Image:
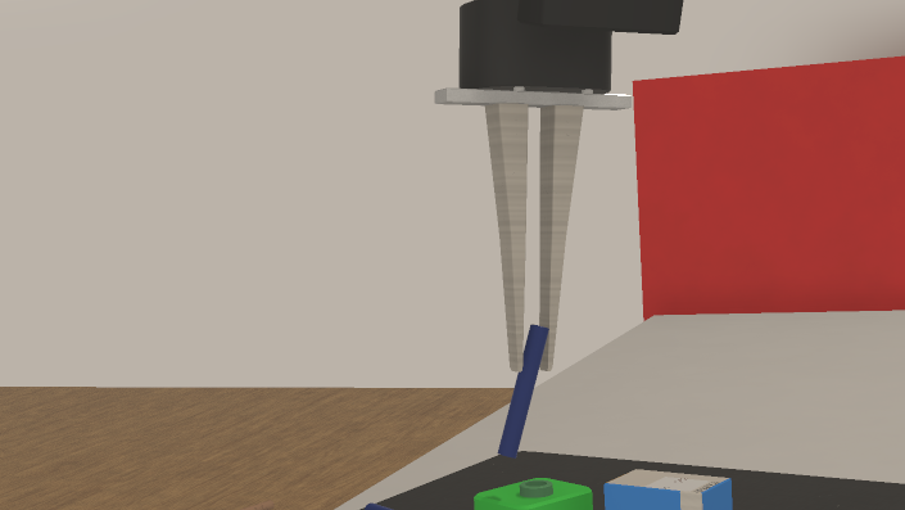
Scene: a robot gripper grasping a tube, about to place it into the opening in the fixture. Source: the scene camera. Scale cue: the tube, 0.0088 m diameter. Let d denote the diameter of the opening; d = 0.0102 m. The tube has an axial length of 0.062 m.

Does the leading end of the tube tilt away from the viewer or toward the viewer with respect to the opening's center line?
toward

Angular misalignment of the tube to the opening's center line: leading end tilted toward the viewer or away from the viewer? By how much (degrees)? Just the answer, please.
10° toward

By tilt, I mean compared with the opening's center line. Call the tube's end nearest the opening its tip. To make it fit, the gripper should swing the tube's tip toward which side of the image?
Right

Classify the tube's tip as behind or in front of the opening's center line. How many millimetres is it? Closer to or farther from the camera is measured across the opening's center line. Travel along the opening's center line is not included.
Unclear from this view: probably between 8.0 mm in front and 3.0 mm behind. I'd look again from closer, or from another side.

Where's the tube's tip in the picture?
(506, 455)

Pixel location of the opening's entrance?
(536, 483)

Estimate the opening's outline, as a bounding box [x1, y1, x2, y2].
[525, 480, 546, 486]

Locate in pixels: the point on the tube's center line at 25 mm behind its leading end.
(520, 403)

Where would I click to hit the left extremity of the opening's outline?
(525, 484)

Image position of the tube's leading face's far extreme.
(506, 455)

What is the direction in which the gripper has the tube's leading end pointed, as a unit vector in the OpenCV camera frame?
[-0.25, 0.97, 0.02]

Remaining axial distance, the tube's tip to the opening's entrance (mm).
14.9 mm

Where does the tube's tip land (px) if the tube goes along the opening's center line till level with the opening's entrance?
(508, 487)

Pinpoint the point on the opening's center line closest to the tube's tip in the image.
(534, 452)

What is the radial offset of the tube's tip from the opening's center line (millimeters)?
13.5
